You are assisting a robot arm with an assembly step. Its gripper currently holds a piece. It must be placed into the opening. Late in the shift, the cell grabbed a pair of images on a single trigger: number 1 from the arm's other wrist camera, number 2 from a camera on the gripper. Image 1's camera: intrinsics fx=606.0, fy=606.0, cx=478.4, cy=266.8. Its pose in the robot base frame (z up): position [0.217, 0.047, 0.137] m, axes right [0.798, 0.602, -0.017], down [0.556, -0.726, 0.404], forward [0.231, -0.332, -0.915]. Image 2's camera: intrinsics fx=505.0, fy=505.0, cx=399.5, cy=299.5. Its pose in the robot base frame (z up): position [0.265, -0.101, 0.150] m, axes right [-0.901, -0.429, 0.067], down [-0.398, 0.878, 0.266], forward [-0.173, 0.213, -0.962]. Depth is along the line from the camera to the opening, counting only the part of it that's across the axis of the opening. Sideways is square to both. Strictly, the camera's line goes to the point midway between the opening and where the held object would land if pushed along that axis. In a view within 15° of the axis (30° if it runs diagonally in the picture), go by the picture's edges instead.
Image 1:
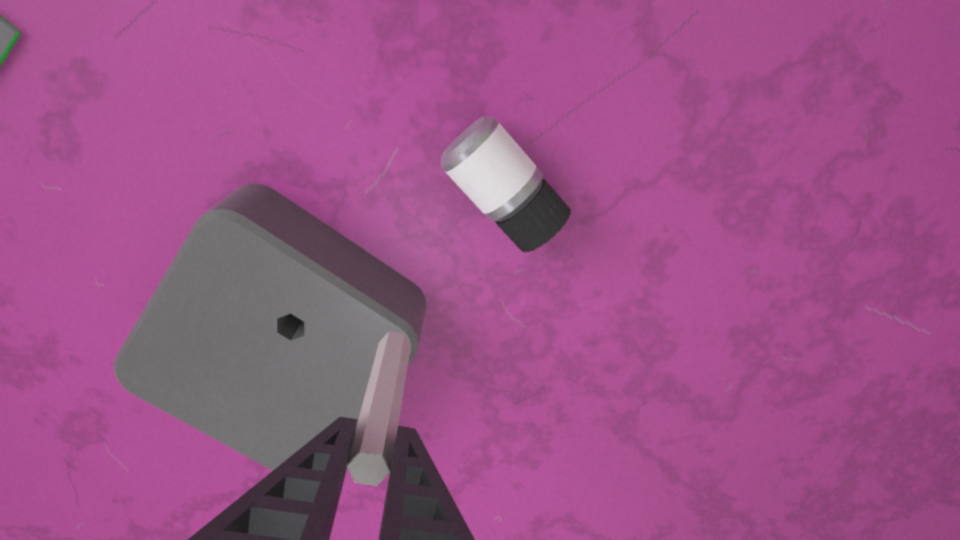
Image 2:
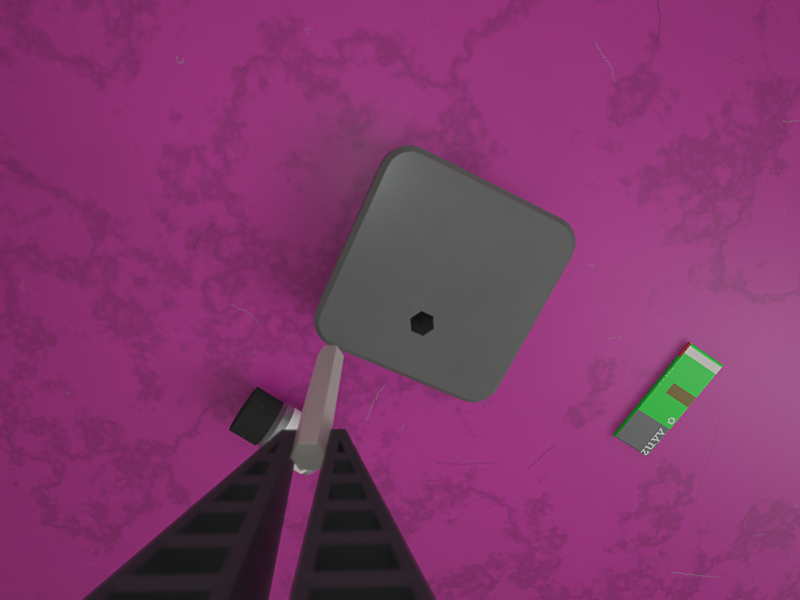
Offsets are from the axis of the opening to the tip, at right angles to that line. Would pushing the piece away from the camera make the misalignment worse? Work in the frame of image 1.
No
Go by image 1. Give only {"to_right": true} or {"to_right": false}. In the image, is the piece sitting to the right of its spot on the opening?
{"to_right": true}
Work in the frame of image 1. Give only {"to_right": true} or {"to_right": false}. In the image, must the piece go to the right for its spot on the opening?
{"to_right": false}
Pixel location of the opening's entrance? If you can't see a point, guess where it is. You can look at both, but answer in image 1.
[290, 327]
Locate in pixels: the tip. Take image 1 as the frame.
[395, 344]
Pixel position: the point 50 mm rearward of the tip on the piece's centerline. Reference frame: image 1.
[370, 458]
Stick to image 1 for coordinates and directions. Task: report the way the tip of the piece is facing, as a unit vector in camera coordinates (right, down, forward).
[-0.03, -0.34, 0.94]
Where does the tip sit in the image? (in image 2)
[330, 355]
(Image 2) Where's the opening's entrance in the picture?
[422, 323]
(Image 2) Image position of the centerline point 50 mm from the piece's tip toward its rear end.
[310, 448]
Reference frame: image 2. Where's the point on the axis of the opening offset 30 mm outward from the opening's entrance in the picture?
[433, 355]
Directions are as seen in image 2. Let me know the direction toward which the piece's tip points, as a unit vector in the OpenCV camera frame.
[-0.03, -0.34, 0.94]
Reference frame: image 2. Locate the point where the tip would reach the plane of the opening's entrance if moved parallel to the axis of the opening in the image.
[332, 344]
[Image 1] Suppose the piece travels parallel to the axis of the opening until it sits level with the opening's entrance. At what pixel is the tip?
[400, 326]
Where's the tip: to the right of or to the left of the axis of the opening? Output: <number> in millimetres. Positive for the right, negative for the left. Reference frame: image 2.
-31.9
